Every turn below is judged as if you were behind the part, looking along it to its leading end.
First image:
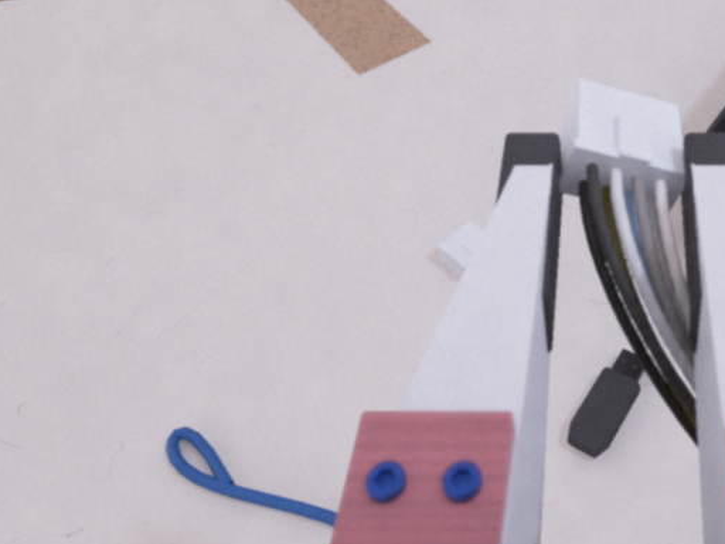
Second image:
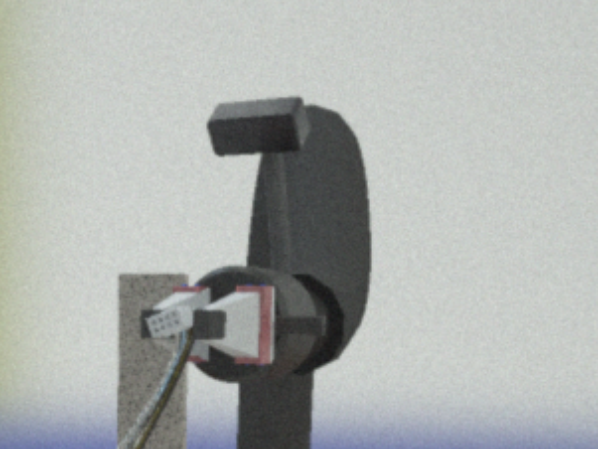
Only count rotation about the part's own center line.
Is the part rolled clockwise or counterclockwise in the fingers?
Clockwise
